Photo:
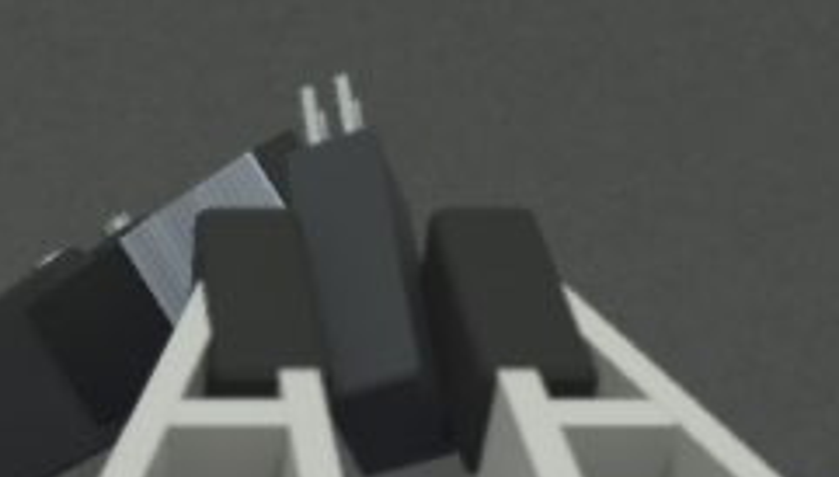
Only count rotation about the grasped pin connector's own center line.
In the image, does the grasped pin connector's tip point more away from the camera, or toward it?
away

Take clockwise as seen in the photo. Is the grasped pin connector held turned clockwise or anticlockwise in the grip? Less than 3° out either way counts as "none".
anticlockwise

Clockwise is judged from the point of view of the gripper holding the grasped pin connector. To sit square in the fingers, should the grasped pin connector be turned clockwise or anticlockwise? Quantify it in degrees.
25.2° clockwise

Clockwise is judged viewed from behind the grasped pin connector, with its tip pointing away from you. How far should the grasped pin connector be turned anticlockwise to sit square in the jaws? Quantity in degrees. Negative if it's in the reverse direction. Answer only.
-25.2

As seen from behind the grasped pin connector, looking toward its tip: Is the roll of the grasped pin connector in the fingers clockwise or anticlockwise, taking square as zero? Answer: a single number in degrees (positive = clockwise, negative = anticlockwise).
-25.2
